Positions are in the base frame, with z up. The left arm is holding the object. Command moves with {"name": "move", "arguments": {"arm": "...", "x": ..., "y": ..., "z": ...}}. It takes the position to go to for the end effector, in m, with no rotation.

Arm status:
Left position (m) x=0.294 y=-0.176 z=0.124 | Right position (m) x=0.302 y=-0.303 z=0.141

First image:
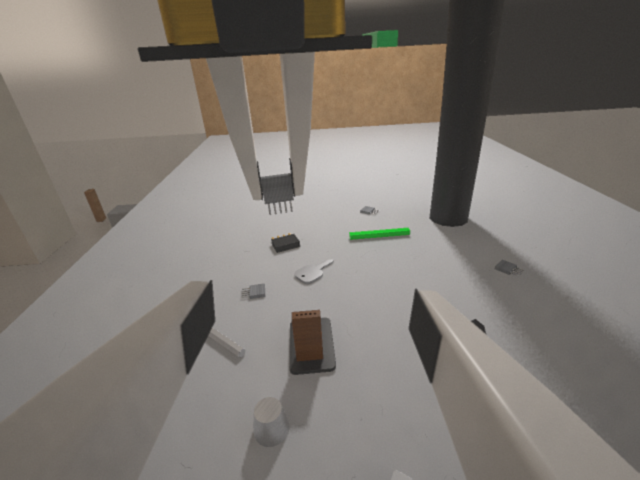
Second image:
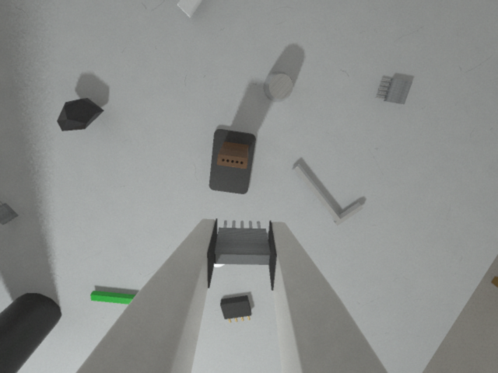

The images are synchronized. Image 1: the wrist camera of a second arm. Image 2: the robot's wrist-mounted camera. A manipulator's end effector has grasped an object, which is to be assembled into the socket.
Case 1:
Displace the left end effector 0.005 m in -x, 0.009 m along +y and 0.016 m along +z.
{"name": "move", "arguments": {"arm": "left", "x": 0.289, "y": -0.167, "z": 0.140}}
